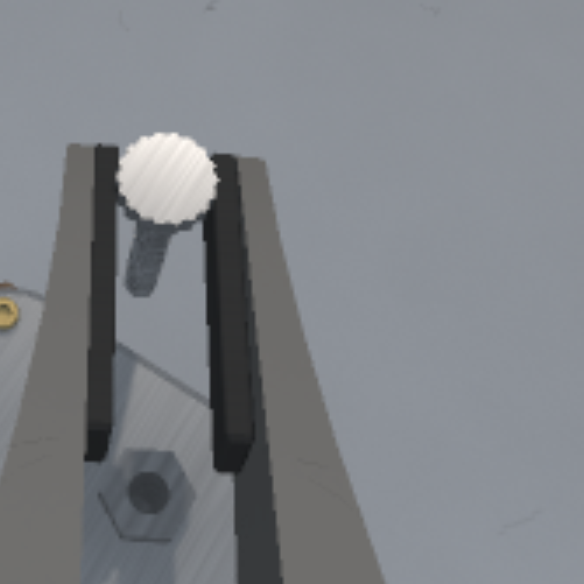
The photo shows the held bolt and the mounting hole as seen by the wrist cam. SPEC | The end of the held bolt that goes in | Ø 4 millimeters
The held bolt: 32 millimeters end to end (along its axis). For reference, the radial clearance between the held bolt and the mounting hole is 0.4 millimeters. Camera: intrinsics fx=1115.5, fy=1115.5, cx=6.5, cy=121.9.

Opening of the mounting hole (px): [148, 492]
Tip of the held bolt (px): [139, 283]
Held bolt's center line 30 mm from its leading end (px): [164, 186]
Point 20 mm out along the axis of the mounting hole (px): [166, 463]
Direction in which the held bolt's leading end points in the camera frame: [0.03, 0.44, 0.90]
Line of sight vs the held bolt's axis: 18.7°
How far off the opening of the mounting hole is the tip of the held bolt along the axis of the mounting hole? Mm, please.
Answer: Can't tell exactly from nearly end-on: roughly 0 to 9 mm. A look from the side would settle it.
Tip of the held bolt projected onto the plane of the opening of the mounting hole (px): [137, 292]
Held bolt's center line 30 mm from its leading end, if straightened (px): [164, 186]
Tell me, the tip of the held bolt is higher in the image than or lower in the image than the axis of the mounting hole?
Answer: Higher
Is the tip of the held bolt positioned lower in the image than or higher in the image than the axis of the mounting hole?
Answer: Higher
